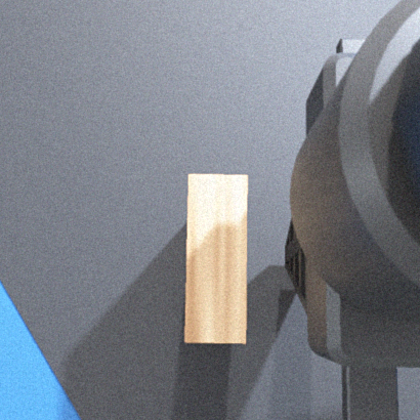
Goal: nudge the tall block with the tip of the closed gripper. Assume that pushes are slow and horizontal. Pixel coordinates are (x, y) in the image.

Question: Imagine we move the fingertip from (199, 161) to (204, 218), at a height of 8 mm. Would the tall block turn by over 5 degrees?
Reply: No.
